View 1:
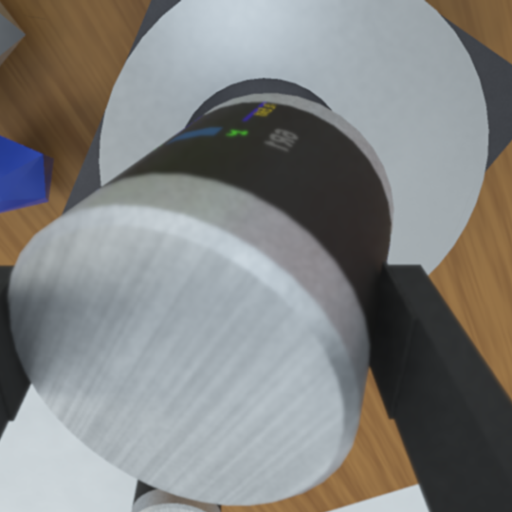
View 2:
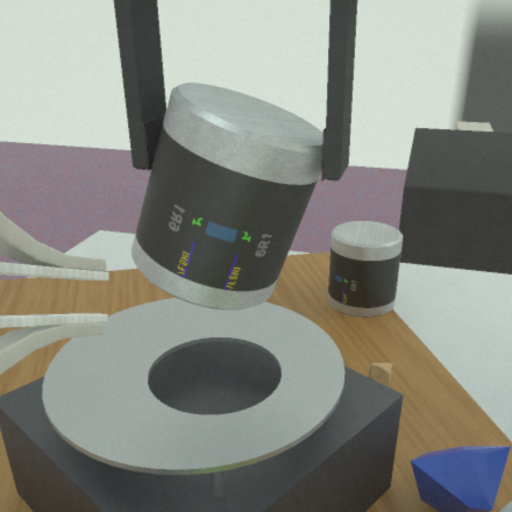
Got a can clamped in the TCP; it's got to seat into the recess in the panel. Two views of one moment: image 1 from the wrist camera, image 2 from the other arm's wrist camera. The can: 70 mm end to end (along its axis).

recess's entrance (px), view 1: (262, 168)
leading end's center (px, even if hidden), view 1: (274, 209)
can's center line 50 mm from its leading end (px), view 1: (207, 316)
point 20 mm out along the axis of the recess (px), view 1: (264, 187)
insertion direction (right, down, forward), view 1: [0.01, -0.50, 0.86]
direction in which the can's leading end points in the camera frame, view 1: [0.33, -0.51, 0.79]
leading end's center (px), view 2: (203, 270)
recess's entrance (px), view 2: (215, 372)
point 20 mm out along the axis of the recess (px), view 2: (213, 336)
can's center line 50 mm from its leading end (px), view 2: (238, 162)
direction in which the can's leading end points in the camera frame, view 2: [-0.33, 0.82, 0.46]
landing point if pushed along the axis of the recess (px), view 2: (208, 381)
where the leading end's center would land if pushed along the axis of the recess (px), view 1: (263, 147)
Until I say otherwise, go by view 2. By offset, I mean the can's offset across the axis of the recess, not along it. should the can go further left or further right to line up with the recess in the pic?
further right
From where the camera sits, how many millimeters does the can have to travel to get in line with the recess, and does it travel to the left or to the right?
3.3 mm, to the right
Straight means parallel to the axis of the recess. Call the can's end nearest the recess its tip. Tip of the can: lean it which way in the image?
Right
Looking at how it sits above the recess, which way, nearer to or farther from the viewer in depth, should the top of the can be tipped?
Away from the viewer
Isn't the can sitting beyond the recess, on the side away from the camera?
No
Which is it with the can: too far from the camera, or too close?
Too close to the camera, 7.5 mm.
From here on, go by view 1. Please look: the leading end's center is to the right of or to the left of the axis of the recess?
right
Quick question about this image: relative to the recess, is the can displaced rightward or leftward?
It's displaced rightward.
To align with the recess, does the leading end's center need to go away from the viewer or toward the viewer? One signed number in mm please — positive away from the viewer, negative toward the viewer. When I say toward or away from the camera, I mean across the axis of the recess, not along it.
7.9
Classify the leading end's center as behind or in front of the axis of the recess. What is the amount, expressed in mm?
in front, 7.9 mm
